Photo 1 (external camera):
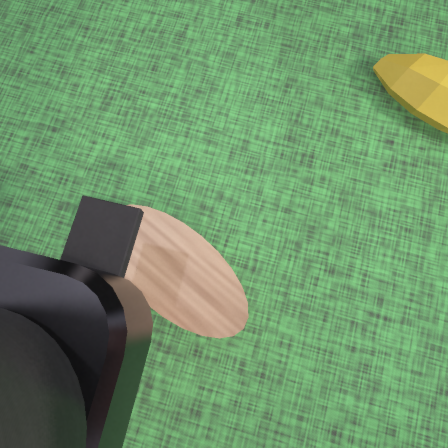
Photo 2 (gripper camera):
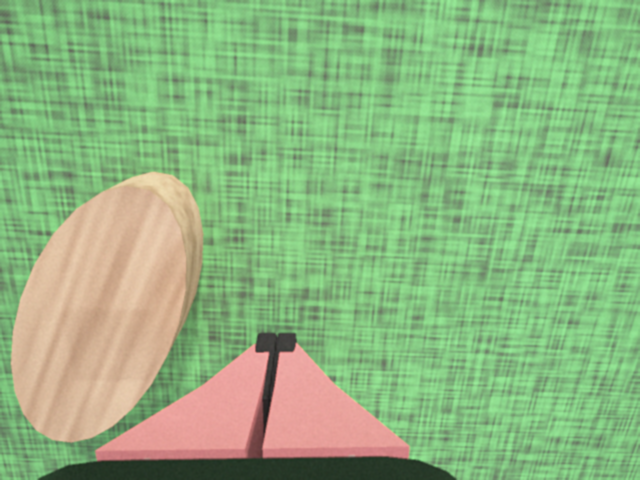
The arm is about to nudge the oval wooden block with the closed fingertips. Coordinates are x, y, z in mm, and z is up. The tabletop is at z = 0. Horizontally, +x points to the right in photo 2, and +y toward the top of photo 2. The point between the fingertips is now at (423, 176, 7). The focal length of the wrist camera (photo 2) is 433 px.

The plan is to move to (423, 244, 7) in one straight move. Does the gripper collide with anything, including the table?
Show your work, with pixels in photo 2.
Path of the gripper's tip: (277, 357) to (266, 137)
Height above the table: 7 mm to 7 mm
Nothing is in the way.
Answer: No.

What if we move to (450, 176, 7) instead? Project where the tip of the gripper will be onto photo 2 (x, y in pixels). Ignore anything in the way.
(363, 356)
